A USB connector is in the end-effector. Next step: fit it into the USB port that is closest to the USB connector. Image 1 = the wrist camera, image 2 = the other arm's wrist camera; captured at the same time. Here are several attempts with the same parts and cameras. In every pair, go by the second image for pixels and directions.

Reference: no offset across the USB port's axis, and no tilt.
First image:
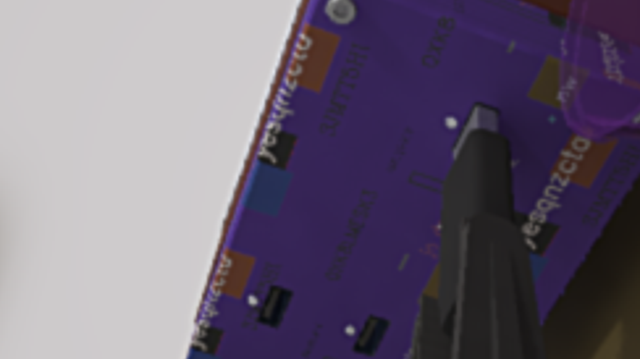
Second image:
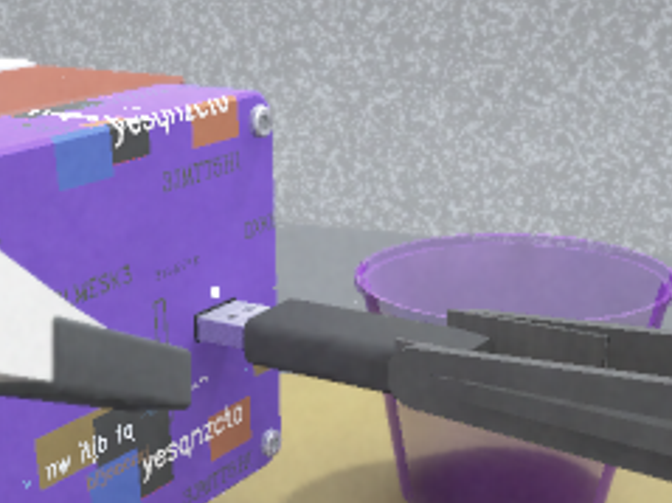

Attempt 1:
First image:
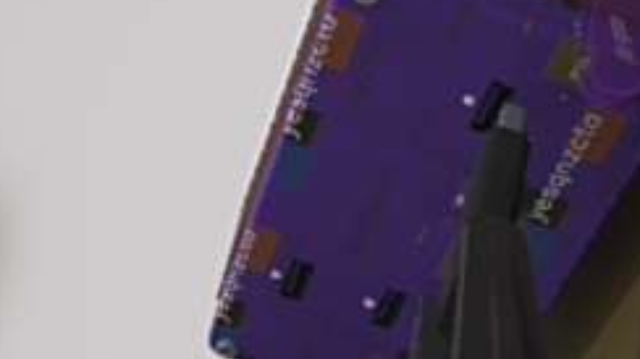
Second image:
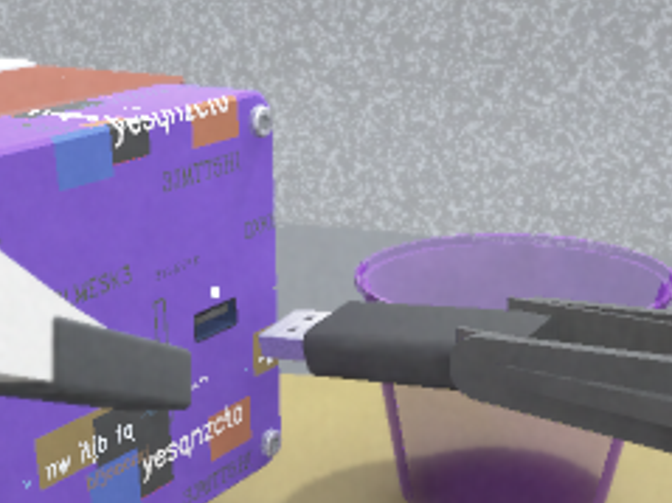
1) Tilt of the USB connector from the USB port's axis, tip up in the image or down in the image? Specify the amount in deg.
down, 5 degrees

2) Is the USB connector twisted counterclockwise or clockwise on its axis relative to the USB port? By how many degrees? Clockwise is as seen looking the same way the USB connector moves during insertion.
counterclockwise, 8 degrees

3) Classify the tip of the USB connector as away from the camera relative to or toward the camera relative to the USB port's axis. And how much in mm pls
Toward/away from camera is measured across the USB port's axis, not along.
away, 3.7 mm

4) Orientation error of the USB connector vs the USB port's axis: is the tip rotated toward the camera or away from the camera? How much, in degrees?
away, 7 degrees

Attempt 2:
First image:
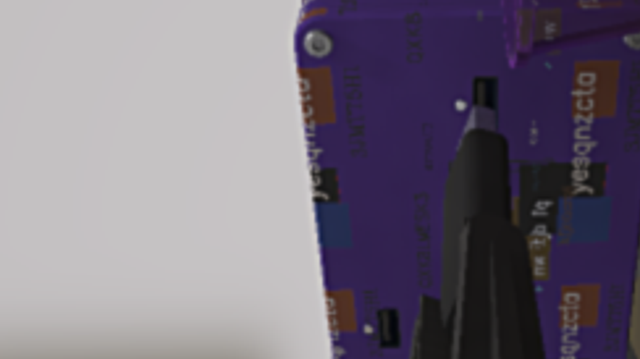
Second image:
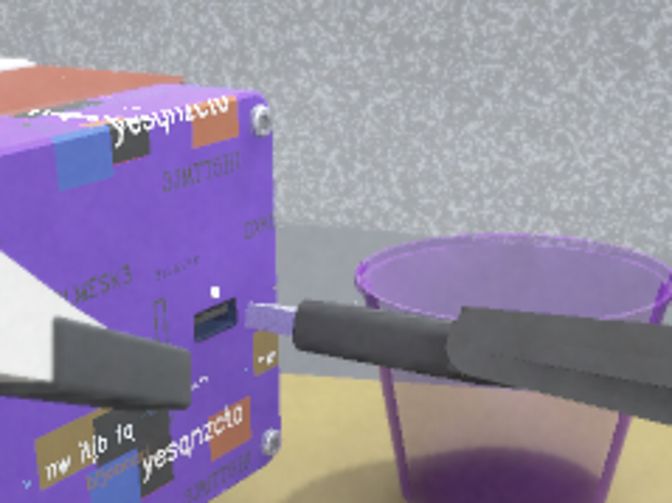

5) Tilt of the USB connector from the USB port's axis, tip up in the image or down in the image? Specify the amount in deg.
down, 1 degree

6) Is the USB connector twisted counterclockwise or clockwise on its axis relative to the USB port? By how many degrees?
clockwise, 19 degrees

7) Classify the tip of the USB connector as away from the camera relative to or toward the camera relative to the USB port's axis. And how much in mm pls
toward, 0.9 mm

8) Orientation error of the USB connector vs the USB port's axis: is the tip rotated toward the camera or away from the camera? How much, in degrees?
away, 2 degrees

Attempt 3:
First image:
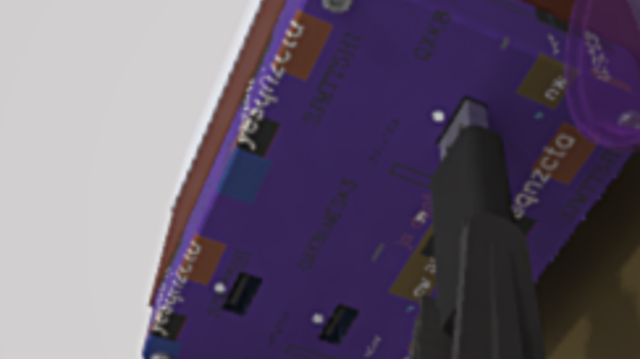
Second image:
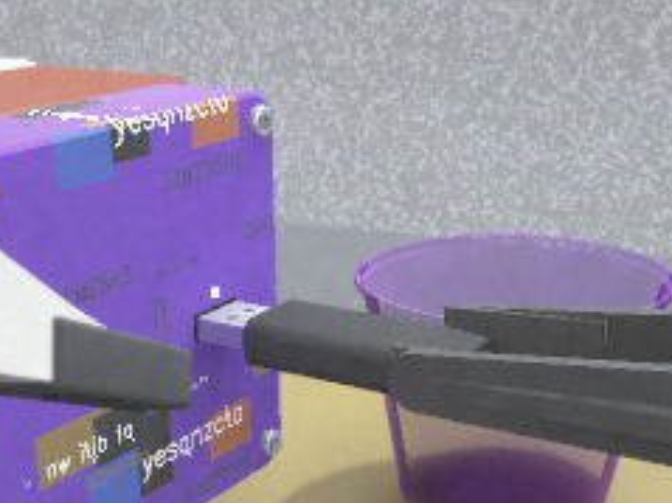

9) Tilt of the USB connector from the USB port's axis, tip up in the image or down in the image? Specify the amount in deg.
0 degrees

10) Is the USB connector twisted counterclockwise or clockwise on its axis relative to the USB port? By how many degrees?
0 degrees

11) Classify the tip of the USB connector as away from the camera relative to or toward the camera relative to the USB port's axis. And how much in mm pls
away, 0.1 mm

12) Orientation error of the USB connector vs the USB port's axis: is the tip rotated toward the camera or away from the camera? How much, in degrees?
0 degrees

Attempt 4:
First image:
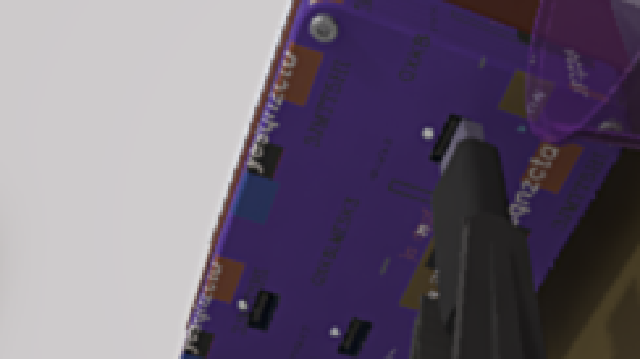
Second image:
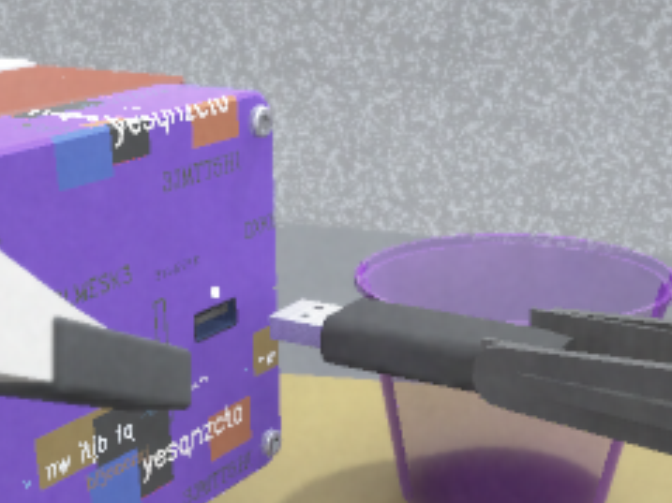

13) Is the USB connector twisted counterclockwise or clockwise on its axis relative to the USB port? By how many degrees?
clockwise, 1 degree

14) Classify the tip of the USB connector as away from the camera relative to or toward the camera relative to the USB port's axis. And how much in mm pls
away, 5.7 mm

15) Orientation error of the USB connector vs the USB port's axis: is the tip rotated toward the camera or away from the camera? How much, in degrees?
toward, 4 degrees
